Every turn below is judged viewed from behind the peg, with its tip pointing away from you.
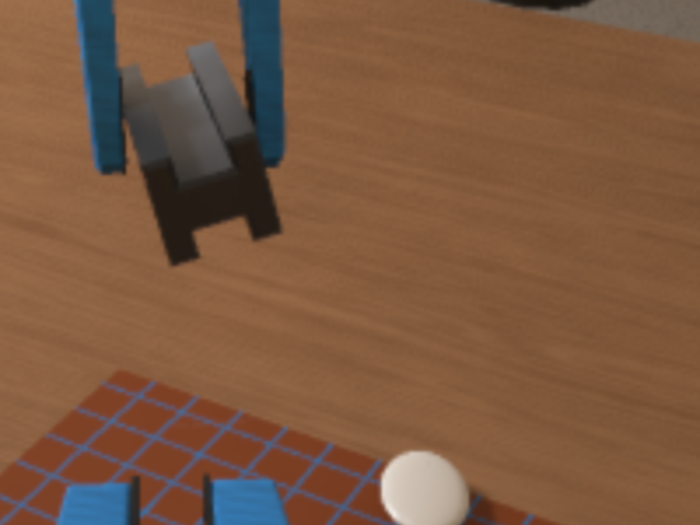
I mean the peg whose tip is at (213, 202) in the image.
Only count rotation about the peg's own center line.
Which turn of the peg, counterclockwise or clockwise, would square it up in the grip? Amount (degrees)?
counterclockwise, 15°
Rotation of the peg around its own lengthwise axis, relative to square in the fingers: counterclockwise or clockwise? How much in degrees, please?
clockwise, 15°
